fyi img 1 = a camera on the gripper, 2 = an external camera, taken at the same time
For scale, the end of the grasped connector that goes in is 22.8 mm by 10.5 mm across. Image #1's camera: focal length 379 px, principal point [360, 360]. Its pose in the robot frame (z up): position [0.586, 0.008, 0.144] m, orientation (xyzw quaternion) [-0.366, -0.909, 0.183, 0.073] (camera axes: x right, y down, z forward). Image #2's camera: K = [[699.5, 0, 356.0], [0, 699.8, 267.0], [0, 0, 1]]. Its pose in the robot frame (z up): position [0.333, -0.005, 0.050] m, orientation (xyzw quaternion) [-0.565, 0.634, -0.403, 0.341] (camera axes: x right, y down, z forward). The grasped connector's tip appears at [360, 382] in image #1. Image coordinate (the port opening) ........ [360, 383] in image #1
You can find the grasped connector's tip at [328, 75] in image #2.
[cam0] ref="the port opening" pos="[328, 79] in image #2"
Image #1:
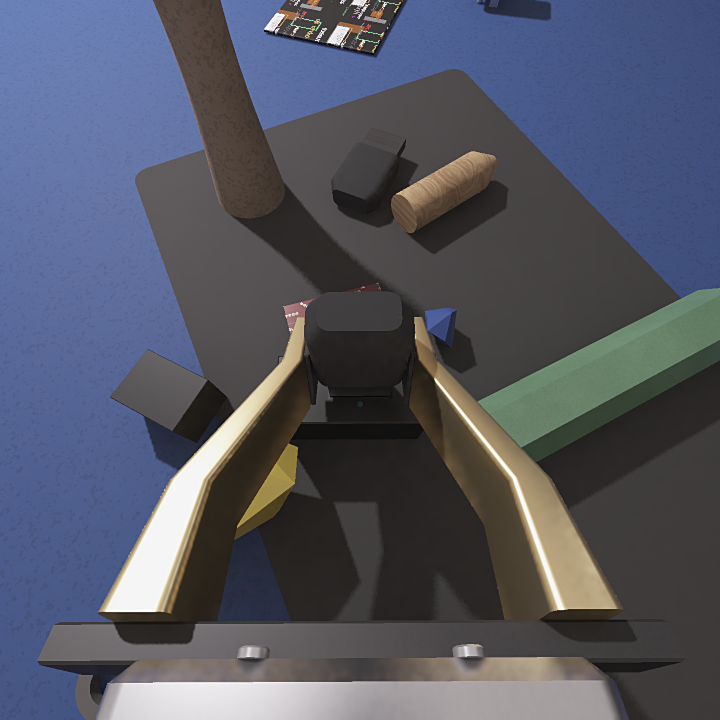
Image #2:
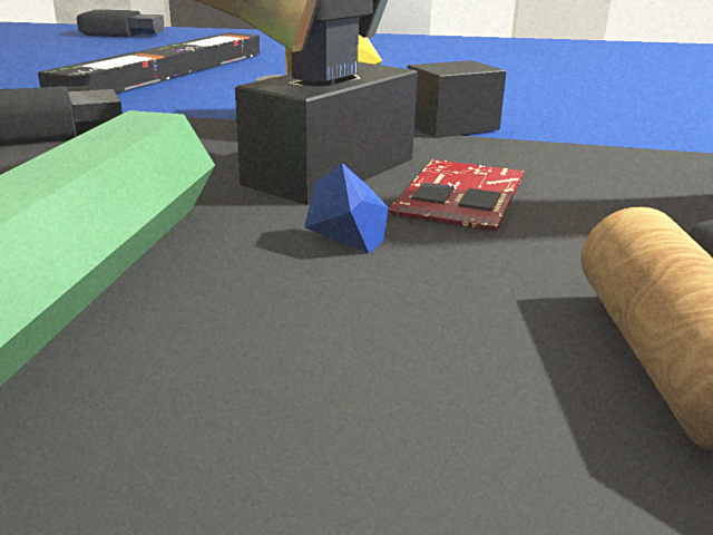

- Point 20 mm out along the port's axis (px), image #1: [360, 364]
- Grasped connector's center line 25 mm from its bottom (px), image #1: [359, 357]
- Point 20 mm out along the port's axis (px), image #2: [329, 11]
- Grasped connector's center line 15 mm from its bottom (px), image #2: [329, 24]
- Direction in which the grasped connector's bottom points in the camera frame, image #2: [-0.02, 0.90, 0.44]
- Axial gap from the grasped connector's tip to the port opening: 1 mm
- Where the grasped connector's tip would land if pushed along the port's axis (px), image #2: [328, 79]
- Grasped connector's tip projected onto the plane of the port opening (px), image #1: [360, 383]
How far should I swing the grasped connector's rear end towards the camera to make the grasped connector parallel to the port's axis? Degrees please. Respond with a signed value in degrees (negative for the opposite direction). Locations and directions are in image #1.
0
